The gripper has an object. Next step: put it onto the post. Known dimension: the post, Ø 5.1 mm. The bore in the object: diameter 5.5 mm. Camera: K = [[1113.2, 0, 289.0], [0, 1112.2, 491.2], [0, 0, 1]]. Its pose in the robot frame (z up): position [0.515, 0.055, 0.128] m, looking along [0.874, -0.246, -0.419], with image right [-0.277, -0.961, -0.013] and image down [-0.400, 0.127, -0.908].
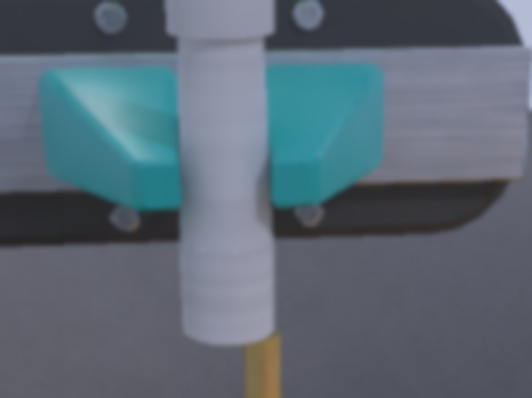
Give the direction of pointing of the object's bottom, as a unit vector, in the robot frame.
[0.09, -0.01, -1.00]

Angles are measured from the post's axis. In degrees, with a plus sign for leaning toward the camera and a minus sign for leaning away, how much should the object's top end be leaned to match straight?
-5°

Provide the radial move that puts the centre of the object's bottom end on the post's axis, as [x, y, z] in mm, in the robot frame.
[-0.7, -4.4, 0.0]

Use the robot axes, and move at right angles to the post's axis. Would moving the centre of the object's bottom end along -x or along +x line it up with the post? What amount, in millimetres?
-x, 1 mm

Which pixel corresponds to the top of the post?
(261, 332)

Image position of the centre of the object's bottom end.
(228, 329)

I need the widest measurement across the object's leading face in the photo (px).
91 px

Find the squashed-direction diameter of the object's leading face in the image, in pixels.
33 px

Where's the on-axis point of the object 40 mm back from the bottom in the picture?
(220, 12)

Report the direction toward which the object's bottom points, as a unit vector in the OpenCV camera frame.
[0.00, 0.87, 0.50]

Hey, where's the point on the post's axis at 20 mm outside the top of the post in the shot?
(257, 183)

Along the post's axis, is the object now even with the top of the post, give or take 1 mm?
Yes

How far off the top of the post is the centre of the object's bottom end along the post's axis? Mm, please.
1 mm

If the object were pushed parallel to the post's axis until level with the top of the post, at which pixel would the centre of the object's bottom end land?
(229, 334)

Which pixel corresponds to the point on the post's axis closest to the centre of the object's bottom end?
(261, 327)
